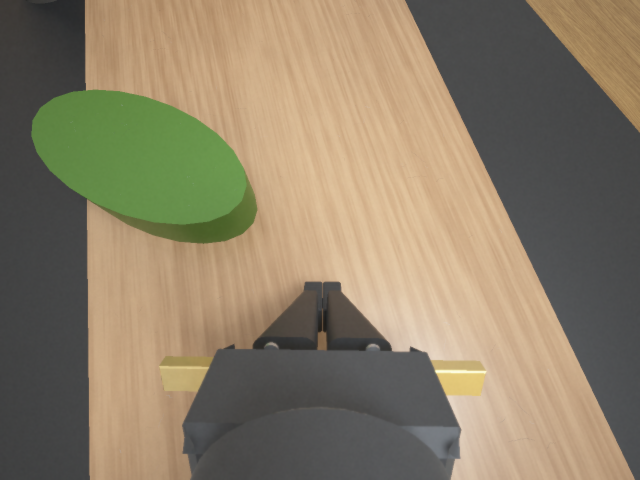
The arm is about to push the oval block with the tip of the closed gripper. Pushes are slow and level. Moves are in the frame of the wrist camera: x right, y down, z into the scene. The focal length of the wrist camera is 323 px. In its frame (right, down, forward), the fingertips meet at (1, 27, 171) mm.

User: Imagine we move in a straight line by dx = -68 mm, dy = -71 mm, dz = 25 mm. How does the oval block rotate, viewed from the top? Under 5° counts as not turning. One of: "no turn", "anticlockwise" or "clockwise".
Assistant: anticlockwise

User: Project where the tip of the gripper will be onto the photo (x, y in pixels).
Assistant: (210, 168)
